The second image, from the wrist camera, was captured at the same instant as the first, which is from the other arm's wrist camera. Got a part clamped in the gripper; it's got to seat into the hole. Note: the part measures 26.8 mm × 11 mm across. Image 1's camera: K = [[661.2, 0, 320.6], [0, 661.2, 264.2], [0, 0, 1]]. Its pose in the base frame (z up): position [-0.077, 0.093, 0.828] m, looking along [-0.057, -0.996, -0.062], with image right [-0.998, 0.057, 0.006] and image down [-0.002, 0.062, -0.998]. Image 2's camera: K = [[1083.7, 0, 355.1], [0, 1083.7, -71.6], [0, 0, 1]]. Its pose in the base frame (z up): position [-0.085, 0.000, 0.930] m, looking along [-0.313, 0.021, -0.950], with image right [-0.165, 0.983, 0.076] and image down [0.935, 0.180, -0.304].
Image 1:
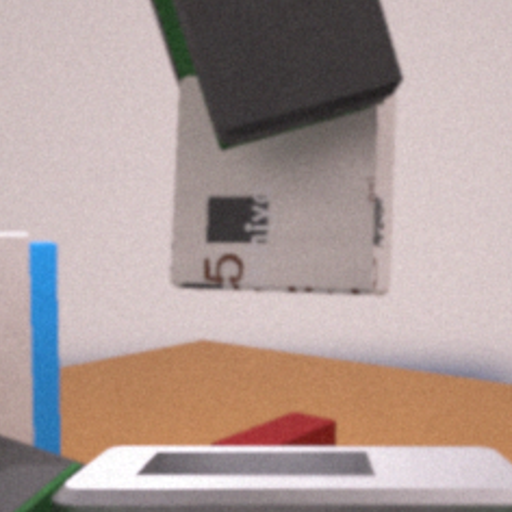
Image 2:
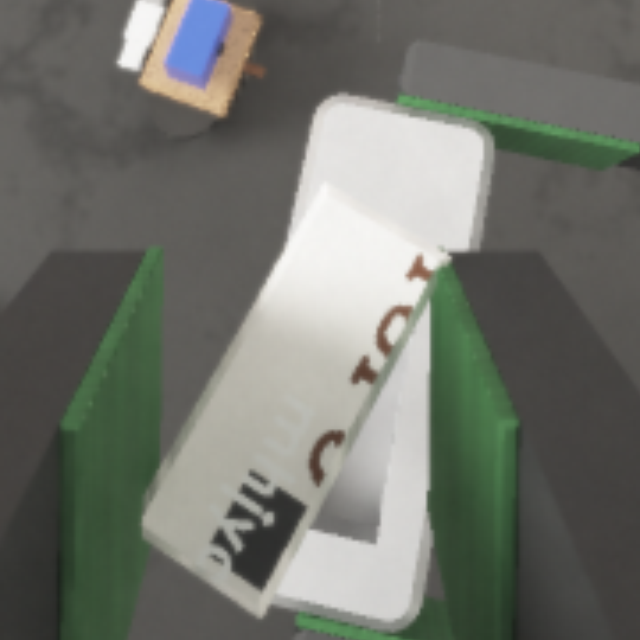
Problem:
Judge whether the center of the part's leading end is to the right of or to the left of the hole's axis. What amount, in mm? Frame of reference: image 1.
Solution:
2.7 mm right
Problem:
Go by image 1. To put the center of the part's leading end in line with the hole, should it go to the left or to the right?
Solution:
left
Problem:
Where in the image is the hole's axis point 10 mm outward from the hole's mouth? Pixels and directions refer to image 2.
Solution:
(342, 400)
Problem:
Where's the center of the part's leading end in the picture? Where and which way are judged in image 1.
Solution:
(281, 292)
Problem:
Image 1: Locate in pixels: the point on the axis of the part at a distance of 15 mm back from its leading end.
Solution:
(285, 178)
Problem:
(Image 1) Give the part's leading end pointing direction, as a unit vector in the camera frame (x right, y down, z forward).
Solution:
[-0.04, 1.00, -0.04]
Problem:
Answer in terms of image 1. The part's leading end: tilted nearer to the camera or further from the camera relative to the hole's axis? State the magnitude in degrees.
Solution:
0°
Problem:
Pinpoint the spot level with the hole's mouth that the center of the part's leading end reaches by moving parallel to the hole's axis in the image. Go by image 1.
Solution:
(280, 457)
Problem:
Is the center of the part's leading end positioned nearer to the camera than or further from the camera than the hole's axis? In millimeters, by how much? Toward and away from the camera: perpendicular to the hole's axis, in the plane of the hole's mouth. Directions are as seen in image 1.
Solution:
2.5 mm further
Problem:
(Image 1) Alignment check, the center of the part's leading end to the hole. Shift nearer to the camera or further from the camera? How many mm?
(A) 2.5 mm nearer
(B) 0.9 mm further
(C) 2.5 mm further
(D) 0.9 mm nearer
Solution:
A
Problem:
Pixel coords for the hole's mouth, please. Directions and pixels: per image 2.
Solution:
(346, 392)
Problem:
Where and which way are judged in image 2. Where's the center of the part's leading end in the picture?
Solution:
(315, 374)
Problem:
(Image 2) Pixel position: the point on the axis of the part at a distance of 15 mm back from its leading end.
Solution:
(305, 380)
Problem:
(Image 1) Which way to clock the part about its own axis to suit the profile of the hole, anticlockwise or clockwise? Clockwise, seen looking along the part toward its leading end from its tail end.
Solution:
anticlockwise
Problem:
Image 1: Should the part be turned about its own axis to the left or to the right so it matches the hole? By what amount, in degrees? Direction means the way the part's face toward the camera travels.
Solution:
18° right
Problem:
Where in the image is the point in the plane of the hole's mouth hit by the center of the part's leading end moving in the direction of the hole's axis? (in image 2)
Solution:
(327, 363)
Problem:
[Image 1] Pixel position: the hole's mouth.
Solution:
(258, 463)
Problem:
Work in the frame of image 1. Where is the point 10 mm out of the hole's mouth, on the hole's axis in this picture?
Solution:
(259, 383)
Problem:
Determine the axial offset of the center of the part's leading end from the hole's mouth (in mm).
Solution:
21.5
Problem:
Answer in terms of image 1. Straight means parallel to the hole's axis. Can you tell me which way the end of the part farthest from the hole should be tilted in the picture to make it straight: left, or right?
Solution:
Left
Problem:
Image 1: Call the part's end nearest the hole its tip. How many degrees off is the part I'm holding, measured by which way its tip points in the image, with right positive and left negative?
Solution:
-2°
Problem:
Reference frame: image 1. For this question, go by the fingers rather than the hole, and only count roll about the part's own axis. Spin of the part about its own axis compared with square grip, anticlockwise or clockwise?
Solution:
clockwise
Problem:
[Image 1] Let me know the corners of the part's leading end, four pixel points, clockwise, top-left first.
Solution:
(177, 288), (210, 289), (383, 295), (366, 295)
